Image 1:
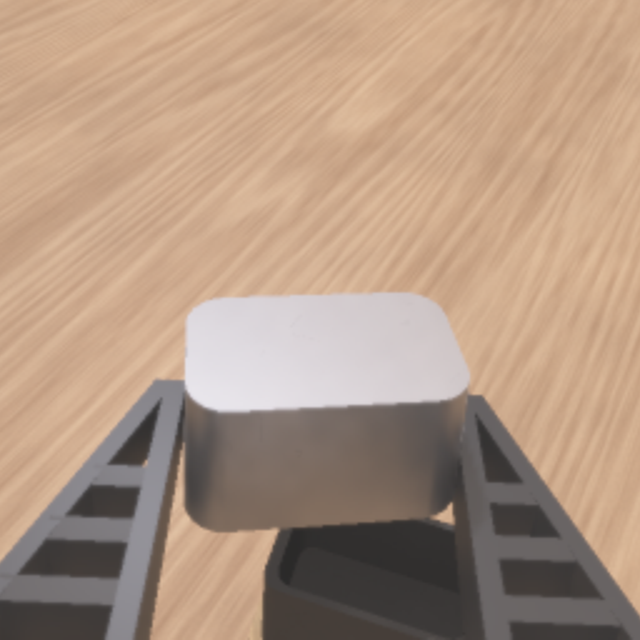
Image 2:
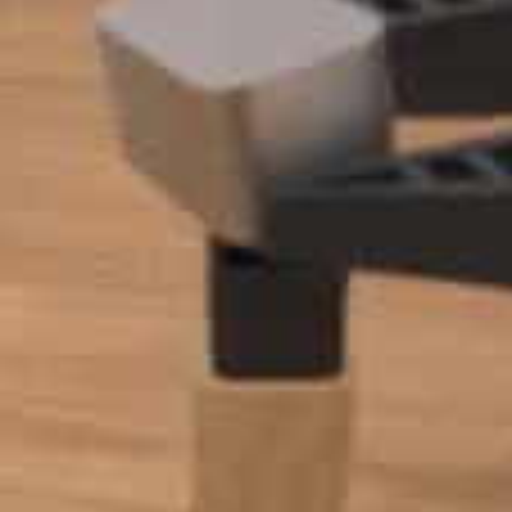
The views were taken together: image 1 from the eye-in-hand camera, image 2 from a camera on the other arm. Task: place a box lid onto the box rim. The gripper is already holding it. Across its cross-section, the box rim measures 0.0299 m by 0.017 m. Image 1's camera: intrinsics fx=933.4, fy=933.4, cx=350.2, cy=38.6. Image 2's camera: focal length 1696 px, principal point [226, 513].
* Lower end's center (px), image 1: [316, 459]
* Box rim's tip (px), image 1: [380, 560]
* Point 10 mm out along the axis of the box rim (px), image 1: [387, 515]
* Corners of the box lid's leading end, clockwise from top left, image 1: [184, 407], [423, 396], [464, 517], [182, 537]
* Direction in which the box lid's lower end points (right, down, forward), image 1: [-0.07, 0.95, 0.32]
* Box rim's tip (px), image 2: [274, 225]
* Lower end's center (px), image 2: [256, 167]
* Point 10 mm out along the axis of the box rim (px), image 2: [276, 152]
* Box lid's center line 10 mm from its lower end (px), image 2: [243, 90]
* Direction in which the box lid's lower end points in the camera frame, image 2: [0.16, 0.78, 0.60]
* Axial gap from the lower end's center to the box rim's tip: 12.6 mm
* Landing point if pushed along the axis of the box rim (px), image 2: [254, 263]
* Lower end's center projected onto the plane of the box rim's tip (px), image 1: [311, 516]

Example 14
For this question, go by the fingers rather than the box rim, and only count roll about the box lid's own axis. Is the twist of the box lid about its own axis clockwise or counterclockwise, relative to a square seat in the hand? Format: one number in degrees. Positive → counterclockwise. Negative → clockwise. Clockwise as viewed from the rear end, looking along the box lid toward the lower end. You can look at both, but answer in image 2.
8.3

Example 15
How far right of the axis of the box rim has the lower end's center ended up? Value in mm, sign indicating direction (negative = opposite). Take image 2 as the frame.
-2.4

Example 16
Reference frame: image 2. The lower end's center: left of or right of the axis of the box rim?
Left

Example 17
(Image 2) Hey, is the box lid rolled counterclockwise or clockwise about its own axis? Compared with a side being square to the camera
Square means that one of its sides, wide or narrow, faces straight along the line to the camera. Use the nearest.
Counterclockwise

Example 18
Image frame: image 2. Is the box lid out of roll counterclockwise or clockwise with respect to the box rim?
Counterclockwise

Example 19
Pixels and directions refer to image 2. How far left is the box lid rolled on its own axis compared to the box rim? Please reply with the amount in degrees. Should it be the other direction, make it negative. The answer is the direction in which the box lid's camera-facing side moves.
-24.1

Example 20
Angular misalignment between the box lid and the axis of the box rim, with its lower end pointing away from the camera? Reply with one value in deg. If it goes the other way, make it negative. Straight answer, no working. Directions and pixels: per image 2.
3.6

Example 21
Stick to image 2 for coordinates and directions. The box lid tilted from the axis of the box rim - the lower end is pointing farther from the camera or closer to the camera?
Farther

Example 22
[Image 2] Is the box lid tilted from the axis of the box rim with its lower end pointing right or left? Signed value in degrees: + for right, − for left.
10.1

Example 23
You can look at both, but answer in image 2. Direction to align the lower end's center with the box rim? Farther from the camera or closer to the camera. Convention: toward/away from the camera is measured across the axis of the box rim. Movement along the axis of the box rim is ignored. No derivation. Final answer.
Farther

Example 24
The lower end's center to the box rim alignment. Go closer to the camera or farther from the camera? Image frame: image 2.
Farther

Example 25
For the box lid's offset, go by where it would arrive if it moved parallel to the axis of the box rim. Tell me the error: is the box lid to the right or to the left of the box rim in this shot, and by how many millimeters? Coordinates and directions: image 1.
To the left, 10.5 millimeters

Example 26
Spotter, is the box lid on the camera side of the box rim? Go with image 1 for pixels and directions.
No

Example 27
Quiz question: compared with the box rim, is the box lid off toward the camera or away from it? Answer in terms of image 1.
Away from it

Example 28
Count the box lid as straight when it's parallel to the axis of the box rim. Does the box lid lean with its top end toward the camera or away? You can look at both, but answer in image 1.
away

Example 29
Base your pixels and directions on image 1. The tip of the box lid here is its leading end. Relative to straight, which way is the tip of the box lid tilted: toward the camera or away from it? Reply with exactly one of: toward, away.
toward
